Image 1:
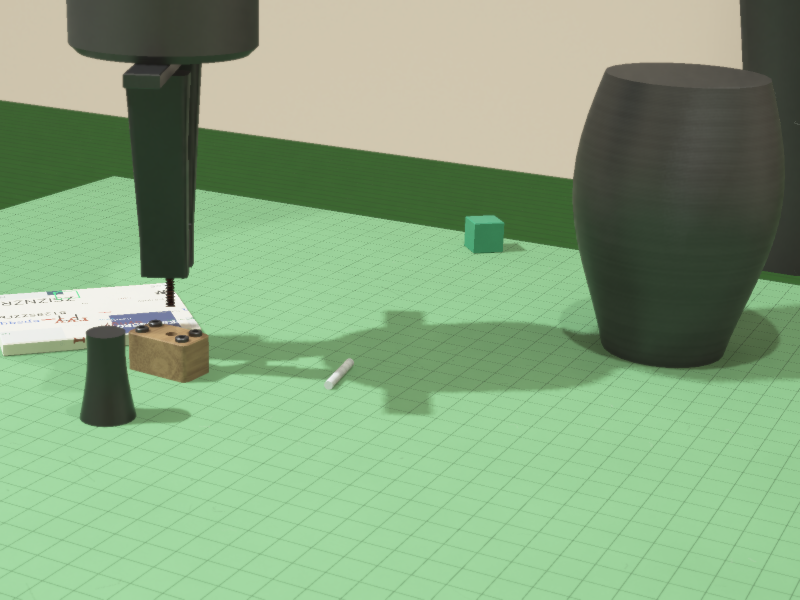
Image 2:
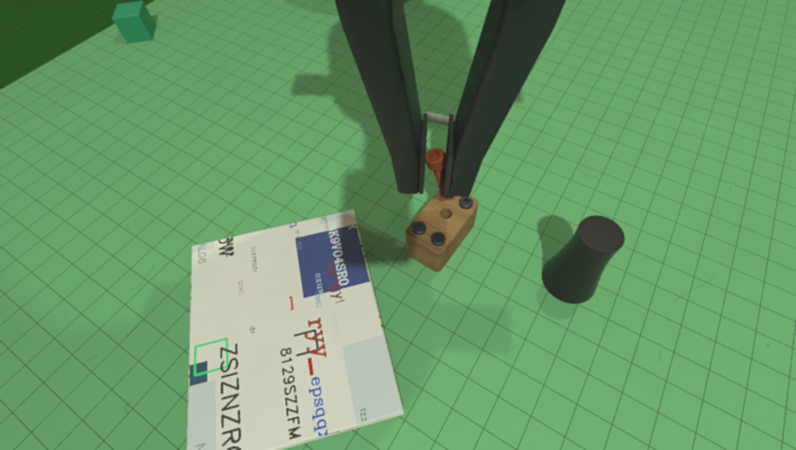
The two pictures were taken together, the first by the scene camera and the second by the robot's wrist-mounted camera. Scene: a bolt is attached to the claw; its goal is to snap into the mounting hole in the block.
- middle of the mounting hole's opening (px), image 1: (171, 334)
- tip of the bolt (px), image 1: (170, 306)
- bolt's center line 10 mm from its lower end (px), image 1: (170, 285)
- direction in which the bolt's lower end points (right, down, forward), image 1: [0.01, 1.00, 0.05]
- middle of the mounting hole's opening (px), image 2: (445, 213)
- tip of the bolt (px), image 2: (447, 196)
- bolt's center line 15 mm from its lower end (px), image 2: (440, 174)
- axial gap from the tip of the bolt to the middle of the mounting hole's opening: 13.4 mm
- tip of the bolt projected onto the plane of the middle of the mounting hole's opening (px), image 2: (445, 214)
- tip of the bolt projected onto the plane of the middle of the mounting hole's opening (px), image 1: (170, 333)

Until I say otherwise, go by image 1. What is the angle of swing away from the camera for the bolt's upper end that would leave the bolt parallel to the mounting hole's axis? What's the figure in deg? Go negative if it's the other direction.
-15

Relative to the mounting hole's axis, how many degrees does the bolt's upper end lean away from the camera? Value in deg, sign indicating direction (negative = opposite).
15

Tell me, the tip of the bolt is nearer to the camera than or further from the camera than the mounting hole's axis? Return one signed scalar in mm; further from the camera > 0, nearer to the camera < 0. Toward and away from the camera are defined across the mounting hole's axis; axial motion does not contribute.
0.1

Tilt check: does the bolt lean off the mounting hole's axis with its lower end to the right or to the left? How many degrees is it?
0°

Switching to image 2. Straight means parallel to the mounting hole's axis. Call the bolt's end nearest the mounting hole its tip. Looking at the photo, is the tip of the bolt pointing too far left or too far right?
It's pointing too far right.

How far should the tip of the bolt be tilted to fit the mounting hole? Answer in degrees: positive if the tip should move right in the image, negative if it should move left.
-15°
